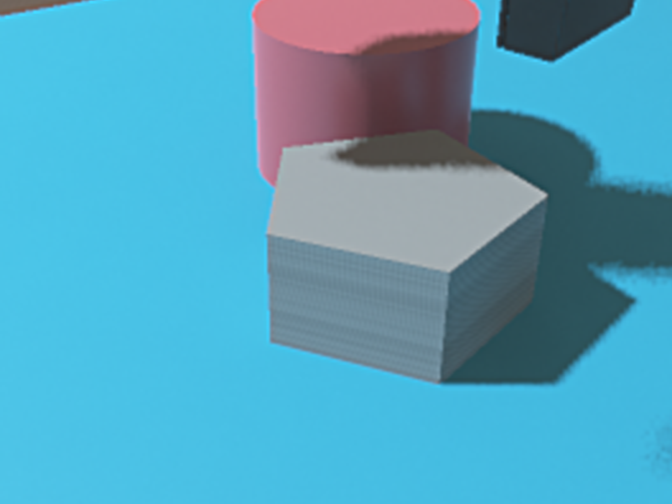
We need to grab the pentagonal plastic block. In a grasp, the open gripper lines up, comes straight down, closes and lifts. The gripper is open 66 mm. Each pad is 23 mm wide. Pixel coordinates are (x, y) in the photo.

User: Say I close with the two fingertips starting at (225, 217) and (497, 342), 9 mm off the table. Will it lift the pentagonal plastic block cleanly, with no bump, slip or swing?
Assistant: Yes
